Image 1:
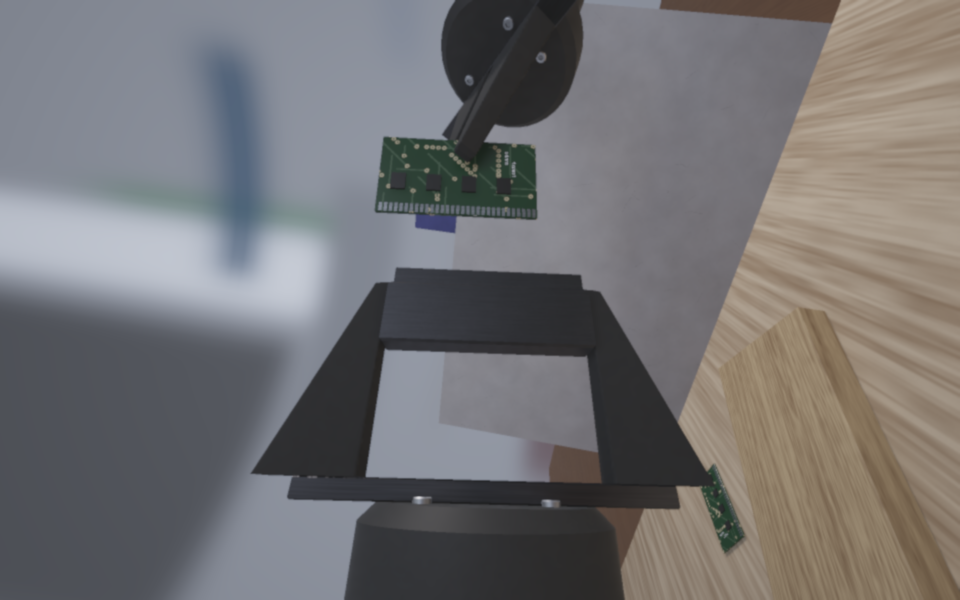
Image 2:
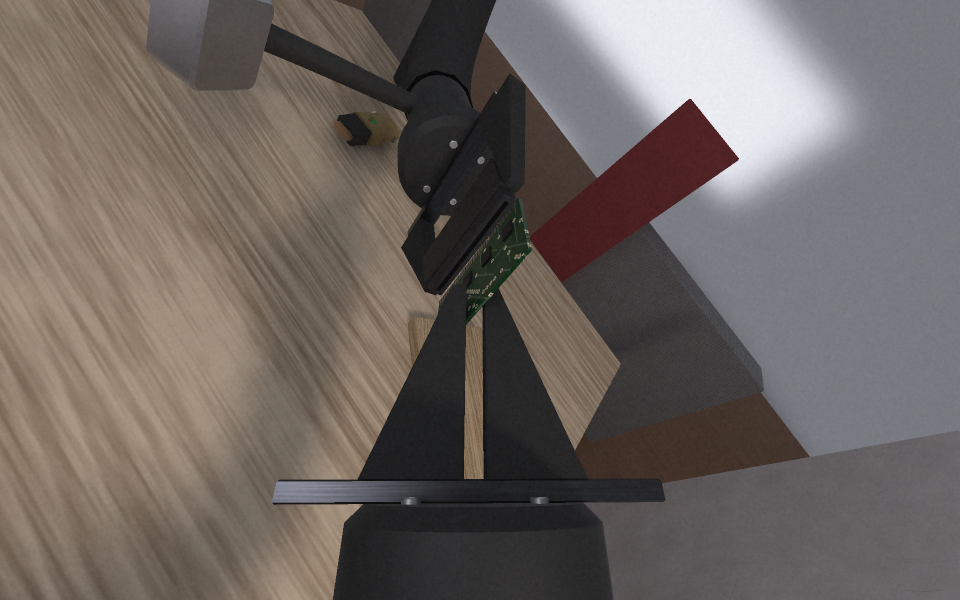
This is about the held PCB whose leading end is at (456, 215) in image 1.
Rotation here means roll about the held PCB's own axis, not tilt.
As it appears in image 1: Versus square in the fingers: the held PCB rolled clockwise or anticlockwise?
Anticlockwise
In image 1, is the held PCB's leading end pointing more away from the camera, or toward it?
Toward
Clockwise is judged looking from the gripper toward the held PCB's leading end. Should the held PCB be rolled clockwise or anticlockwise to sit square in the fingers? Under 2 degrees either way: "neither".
Anticlockwise
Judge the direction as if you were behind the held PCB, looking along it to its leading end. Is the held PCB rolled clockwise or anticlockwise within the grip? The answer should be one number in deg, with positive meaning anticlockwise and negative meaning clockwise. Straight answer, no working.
-29
